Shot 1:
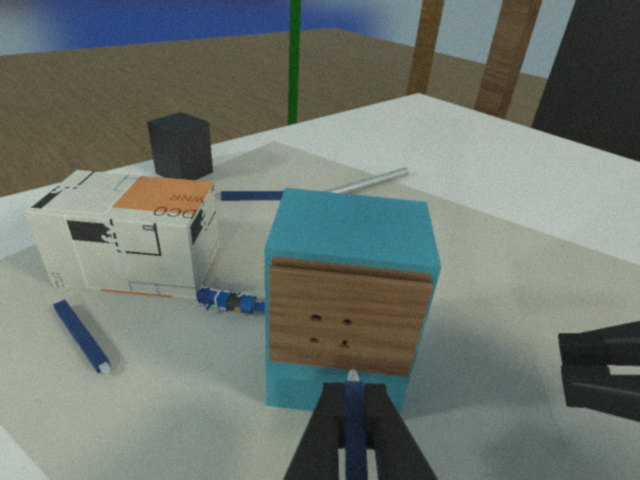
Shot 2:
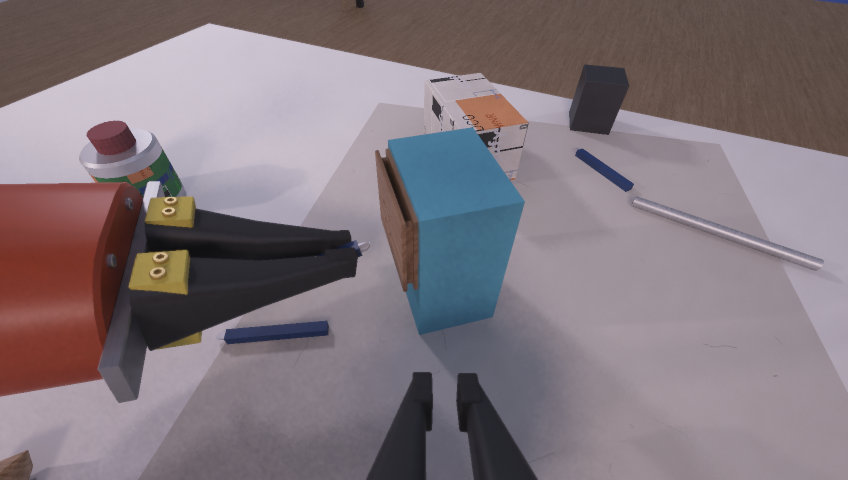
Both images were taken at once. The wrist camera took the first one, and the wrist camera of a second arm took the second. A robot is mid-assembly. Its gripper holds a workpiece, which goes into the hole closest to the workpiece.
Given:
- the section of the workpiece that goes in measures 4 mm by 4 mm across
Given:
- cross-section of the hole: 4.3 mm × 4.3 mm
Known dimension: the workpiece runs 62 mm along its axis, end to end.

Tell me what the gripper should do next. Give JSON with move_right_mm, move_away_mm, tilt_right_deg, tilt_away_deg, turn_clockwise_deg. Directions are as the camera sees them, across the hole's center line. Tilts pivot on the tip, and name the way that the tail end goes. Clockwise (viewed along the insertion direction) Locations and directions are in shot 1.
{"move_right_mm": -3.5, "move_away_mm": 0.0, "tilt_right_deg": -4, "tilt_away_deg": -12, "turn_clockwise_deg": 3}
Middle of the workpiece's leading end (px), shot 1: (352, 369)
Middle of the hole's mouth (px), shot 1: (344, 344)
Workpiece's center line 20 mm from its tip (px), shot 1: (354, 427)
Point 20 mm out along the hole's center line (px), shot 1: (341, 389)
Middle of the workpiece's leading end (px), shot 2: (369, 243)
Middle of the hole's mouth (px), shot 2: (390, 234)
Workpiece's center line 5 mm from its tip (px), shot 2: (360, 247)
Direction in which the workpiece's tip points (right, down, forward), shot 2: [0.92, -0.38, 0.08]
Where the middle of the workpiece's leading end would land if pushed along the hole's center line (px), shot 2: (391, 239)
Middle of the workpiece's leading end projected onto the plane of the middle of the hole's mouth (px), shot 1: (353, 344)
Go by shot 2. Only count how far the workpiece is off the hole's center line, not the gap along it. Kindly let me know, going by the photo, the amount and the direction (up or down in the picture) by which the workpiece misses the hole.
Down, 2.4 mm
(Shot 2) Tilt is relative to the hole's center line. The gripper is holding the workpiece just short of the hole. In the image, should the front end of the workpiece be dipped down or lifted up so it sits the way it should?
down
